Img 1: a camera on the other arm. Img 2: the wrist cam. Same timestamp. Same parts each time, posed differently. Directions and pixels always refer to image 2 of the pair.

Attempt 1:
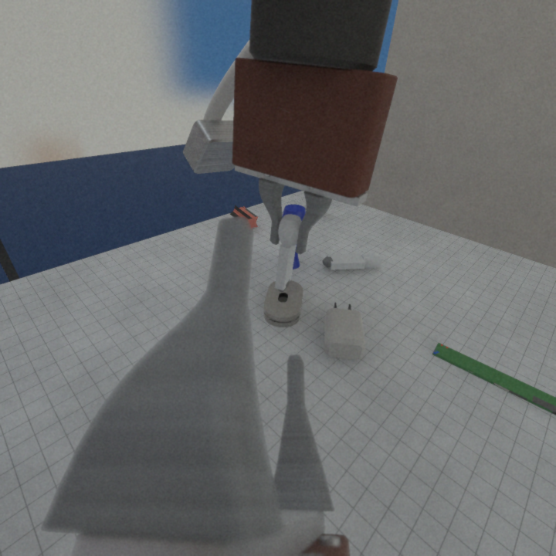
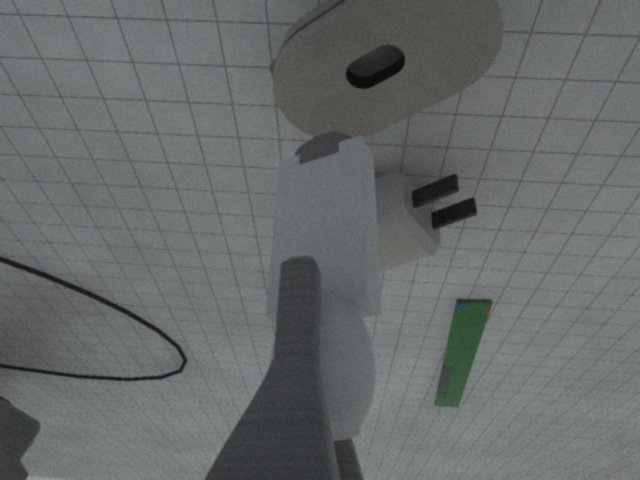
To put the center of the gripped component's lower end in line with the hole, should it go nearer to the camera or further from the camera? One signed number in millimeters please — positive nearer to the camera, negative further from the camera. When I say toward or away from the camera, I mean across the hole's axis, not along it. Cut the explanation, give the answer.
7.6
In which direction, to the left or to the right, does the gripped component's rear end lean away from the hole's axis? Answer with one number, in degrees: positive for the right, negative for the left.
3
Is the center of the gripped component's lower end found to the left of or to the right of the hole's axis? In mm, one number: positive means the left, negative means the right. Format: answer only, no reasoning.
10.2
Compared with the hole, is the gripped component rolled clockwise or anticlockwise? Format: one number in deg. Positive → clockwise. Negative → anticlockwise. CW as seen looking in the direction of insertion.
12
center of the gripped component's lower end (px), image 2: (326,139)
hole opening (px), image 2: (374,67)
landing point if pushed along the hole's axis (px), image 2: (331,91)

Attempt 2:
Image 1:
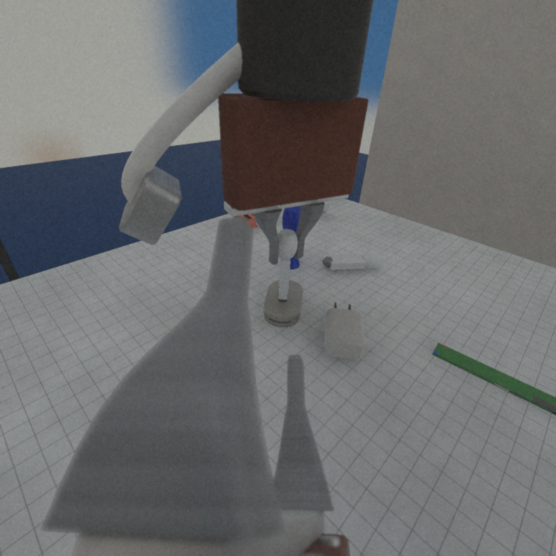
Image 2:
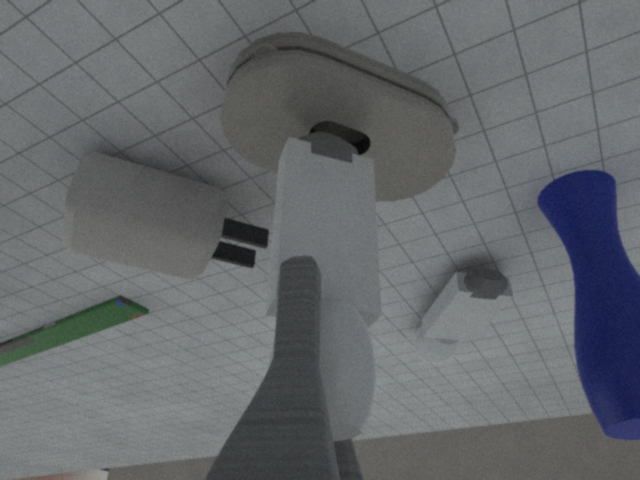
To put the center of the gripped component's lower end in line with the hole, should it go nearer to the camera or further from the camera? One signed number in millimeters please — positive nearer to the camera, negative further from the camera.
-1.5
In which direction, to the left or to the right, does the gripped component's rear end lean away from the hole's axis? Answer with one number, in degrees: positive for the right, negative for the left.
0
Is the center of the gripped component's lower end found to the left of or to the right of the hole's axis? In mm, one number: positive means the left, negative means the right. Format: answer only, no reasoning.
3.2
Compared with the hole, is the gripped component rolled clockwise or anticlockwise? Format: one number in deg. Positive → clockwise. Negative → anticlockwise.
-6
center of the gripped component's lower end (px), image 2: (326,139)
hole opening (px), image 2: (340,139)
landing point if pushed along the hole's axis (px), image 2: (326,134)

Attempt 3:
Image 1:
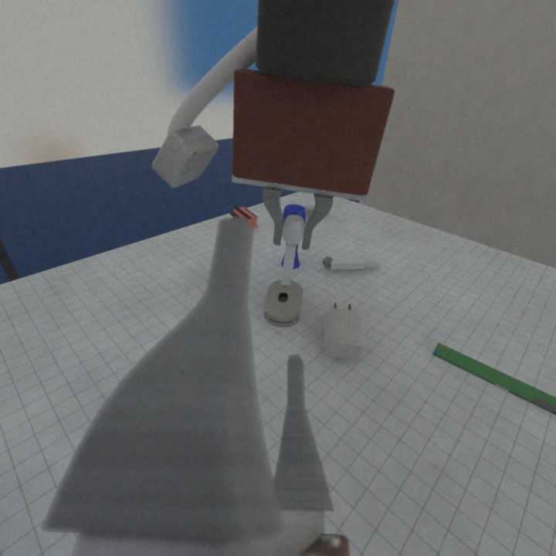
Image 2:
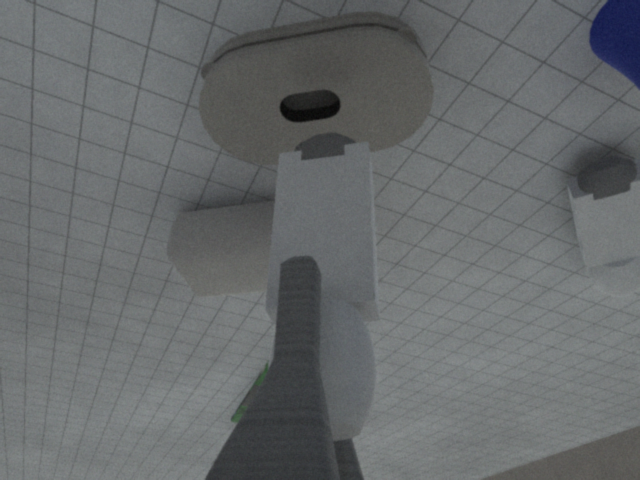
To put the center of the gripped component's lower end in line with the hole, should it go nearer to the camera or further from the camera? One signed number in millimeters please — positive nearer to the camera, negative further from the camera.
0.3
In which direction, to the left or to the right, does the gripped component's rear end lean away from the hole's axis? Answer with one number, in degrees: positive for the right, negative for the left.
0
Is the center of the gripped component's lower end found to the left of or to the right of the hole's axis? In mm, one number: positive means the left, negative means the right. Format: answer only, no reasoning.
-4.2
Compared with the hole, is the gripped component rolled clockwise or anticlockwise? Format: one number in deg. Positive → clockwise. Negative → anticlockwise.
0
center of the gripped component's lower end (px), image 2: (326,139)
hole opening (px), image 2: (310,106)
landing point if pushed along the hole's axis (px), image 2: (327,108)
